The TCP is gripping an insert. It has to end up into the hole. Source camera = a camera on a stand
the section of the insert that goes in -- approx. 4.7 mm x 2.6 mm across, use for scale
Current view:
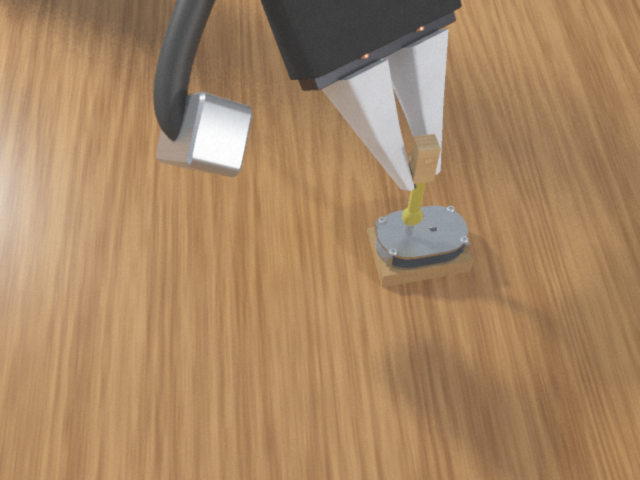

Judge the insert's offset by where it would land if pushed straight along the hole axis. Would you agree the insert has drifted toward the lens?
Yes
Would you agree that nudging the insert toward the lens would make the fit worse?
Yes
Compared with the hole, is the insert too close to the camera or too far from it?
Too close
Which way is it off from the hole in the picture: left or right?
Left
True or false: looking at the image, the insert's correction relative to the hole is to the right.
True
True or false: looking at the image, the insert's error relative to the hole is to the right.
False
